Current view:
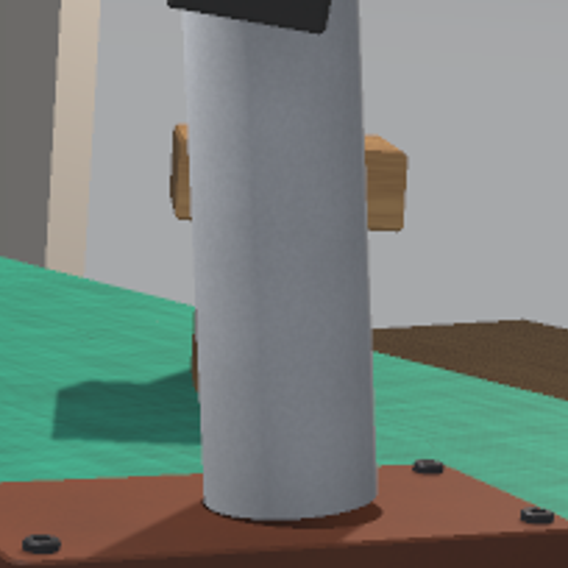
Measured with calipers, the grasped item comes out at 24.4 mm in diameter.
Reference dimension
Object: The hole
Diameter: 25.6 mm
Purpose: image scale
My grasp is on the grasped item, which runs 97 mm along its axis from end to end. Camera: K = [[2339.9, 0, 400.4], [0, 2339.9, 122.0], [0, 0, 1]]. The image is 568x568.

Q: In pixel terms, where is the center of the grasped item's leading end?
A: [291, 496]
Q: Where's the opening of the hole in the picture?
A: [292, 506]
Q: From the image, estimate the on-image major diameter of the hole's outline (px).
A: 181 px
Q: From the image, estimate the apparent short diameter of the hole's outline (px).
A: 42 px
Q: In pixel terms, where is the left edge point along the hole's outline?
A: [201, 501]
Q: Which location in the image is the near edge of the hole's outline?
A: [290, 528]
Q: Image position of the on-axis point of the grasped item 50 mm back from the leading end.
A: [276, 143]
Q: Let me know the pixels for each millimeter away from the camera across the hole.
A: 1.6
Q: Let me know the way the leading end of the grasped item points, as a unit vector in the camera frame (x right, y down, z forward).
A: [0.04, 0.99, 0.10]
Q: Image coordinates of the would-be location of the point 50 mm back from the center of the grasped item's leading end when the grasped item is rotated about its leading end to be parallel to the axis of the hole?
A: [314, 142]
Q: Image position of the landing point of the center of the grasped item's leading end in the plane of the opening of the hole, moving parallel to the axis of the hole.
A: [290, 506]
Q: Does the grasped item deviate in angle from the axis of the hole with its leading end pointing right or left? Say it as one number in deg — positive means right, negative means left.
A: 6
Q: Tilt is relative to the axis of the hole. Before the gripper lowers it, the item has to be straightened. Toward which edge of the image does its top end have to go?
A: Right
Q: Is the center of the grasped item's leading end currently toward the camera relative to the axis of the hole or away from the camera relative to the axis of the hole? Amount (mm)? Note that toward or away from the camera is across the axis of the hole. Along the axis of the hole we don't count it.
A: 0.0 mm
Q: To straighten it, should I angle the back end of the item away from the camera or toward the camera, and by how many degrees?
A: Away from the camera, 2 degrees
